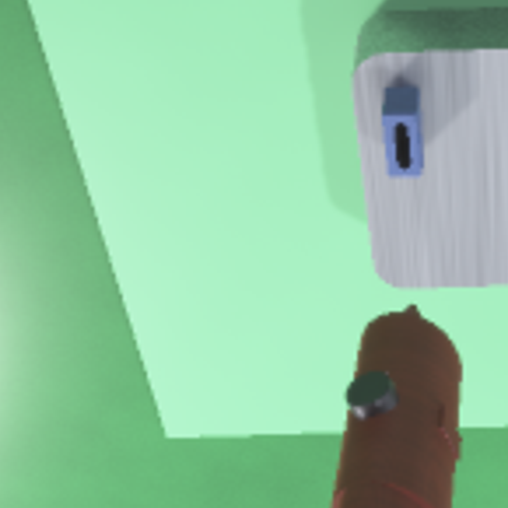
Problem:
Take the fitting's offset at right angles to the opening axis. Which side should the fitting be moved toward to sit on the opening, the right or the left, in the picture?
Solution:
left
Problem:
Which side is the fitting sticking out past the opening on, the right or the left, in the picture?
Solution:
right
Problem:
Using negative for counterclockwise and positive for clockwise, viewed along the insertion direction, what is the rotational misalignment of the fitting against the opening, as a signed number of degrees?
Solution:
-17°
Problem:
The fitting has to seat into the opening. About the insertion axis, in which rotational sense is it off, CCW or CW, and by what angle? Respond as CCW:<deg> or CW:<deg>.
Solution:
CCW:17
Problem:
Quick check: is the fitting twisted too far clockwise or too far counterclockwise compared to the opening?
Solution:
counterclockwise
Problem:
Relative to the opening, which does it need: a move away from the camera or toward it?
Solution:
away
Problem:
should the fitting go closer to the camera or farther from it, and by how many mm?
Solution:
farther from the camera, 6 mm
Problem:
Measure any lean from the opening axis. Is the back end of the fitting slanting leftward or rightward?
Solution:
It slants leftward.
